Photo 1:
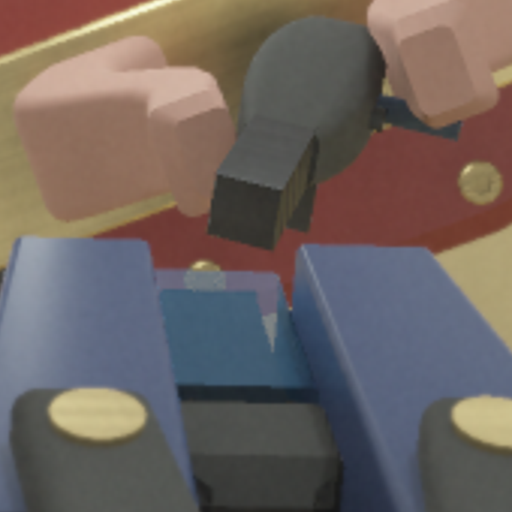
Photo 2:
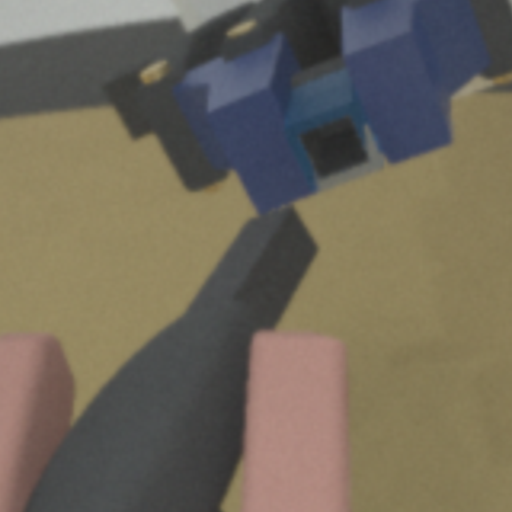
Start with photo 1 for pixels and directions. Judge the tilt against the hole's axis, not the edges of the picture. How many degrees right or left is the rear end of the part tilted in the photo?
19° right.

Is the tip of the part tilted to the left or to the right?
The tip is tilted to the left.

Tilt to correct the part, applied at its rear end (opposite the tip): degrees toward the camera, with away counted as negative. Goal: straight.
8°

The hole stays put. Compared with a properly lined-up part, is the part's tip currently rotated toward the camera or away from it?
The tip is rotated 8° toward the camera.

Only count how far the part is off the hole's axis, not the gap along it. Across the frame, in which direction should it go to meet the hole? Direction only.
left

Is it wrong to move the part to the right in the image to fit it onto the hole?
Yes
